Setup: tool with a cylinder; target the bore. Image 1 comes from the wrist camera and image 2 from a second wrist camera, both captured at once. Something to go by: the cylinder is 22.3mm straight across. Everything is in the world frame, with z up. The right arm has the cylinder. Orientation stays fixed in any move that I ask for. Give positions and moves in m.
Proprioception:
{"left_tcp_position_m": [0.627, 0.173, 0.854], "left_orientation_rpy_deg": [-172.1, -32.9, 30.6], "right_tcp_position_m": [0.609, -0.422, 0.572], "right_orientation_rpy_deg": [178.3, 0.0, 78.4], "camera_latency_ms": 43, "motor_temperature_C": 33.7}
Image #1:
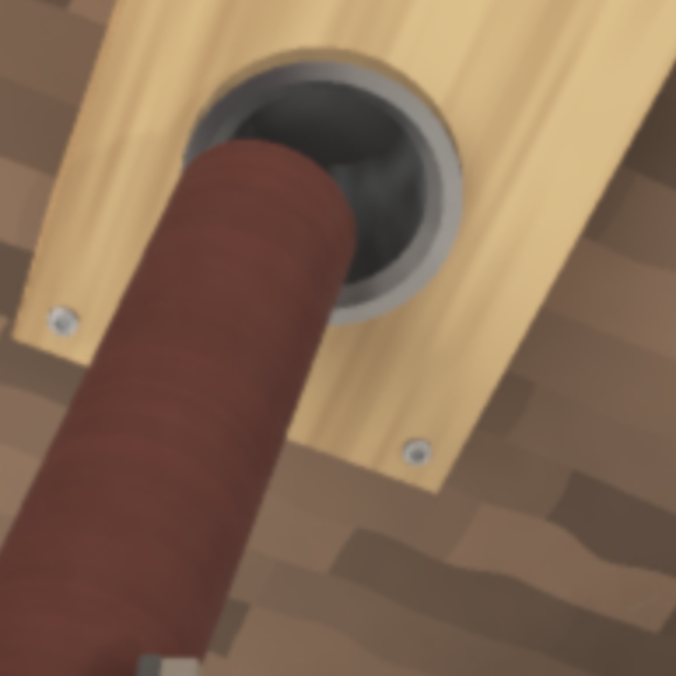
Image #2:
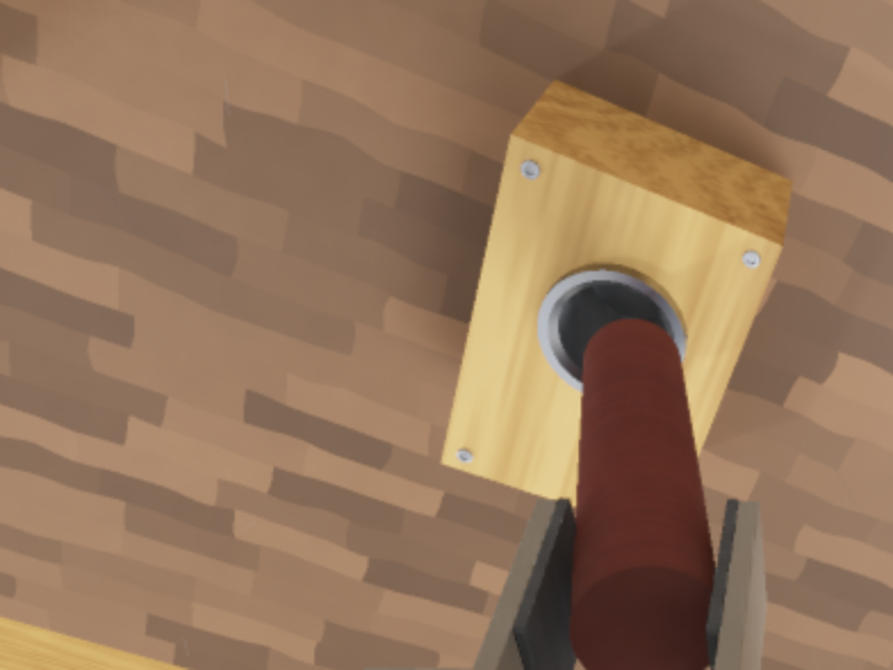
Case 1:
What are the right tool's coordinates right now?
[0.609, -0.422, 0.572]
